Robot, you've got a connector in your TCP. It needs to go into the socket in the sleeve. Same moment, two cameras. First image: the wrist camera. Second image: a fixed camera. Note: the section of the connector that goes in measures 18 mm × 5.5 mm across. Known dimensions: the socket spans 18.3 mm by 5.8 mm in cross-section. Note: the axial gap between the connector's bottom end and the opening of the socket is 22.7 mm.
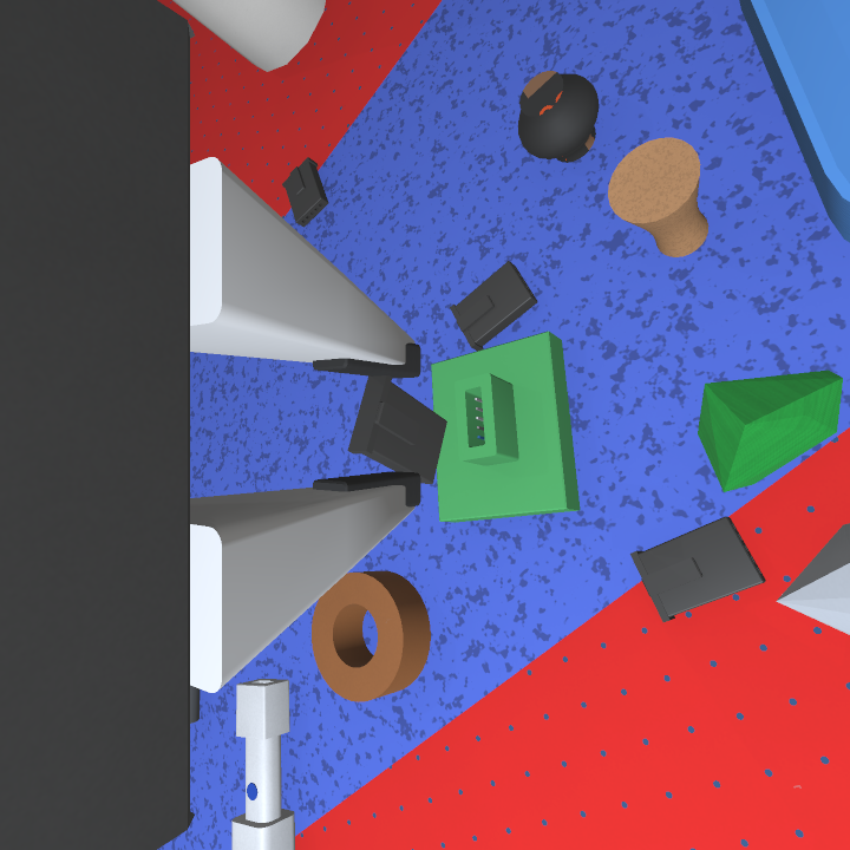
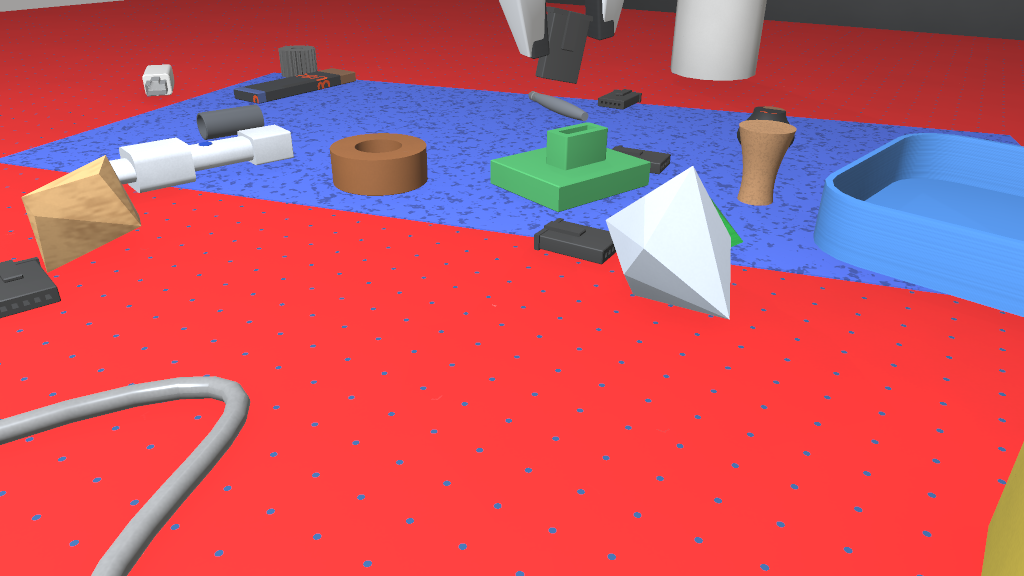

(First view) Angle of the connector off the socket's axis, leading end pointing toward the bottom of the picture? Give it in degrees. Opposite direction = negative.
12
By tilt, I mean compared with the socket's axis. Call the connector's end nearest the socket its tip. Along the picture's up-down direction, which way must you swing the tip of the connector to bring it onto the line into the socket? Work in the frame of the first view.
Upward
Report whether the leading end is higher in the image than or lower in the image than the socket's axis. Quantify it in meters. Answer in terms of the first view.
Lower, 0.0128 m
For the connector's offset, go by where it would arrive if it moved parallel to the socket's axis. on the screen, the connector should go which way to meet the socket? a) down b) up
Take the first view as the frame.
b
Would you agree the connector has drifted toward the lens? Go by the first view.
Yes
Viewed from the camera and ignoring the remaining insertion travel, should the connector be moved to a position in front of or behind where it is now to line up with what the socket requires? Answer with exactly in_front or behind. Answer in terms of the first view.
behind
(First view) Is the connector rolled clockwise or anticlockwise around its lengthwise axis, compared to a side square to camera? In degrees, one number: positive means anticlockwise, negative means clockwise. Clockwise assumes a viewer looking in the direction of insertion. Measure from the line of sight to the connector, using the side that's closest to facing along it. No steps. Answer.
24
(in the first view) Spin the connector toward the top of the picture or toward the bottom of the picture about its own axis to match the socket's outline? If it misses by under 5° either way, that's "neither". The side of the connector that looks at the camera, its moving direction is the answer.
Up
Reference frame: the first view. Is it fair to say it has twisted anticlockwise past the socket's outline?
No
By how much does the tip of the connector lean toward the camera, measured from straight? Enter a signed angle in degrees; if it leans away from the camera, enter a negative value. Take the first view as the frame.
5°
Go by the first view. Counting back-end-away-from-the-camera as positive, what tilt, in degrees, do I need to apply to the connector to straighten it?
-5 degrees
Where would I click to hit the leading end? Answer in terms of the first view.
(432, 452)
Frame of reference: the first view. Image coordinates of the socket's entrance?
(474, 416)
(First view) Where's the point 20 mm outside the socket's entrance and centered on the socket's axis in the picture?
(437, 404)
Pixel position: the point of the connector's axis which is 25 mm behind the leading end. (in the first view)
(373, 415)
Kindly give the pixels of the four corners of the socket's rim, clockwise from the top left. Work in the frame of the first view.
(464, 390), (480, 386), (485, 444), (468, 447)
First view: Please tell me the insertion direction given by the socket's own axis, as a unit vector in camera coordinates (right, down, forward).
[0.58, 0.16, 0.80]
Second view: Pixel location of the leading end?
(556, 80)
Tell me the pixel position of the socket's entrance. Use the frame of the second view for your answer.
(577, 129)
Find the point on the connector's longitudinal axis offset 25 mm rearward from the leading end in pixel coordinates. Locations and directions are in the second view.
(569, 17)
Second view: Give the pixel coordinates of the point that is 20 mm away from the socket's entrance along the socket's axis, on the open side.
(580, 83)
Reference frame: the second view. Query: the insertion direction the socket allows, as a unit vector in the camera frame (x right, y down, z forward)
[-0.01, 0.89, 0.46]
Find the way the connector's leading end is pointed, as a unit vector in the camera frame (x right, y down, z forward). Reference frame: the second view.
[-0.19, 0.93, 0.32]
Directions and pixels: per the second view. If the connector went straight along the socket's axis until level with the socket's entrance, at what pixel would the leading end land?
(553, 134)
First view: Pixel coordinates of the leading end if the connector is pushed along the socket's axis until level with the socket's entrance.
(476, 461)
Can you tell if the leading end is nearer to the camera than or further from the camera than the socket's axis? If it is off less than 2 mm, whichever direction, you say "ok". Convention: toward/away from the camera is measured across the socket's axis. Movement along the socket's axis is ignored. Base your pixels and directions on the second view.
Nearer
